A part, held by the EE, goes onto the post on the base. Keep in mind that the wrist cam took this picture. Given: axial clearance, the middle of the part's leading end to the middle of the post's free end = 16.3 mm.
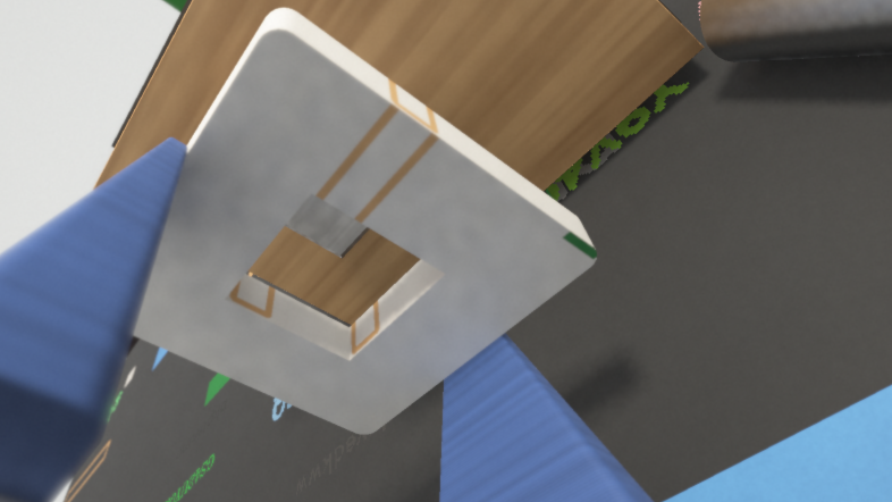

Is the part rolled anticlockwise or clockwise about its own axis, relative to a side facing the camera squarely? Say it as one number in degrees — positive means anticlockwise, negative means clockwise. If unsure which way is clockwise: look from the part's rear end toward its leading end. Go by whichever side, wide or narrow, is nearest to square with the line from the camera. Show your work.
Across its leading end, its midline runs from (175, 164) to (461, 327)
Square to the camera, that would run from (159, 249) to (506, 259)
So it's rolled about 34° clockwise
So: -34

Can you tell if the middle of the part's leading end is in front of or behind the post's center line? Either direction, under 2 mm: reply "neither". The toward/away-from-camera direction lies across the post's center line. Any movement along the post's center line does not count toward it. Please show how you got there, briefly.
Leading end at (333, 254), post at (329, 198)
Gap along the axis ≈ 16.3 mm
Pushed straight on, it lands at (335, 199)
Its miss has a component of 0.8 px away from the viewer
Scale that way ≈ 4.55 px/mm
Offset = 0.8 / 4.55 = 0.2 mm
So: neither

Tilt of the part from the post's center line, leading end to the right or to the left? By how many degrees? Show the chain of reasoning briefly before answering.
Leading end at (333, 254)
10 mm back along its center line: (332, 296)
If it were straight, that would be at (332, 296)
The difference has a component of 0.0 px to the right
At about 6.65 px/mm, that's 0.0 / 6.65 = 0.0 mm
Its rear end leans asin(0.0 / 10) = 0° that way
So: 0 degrees
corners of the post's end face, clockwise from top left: (315, 132), (402, 189), (340, 255), (258, 208)
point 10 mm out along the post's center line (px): (327, 230)
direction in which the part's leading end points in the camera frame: [0.02, -0.63, 0.77]
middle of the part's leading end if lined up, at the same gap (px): (326, 253)
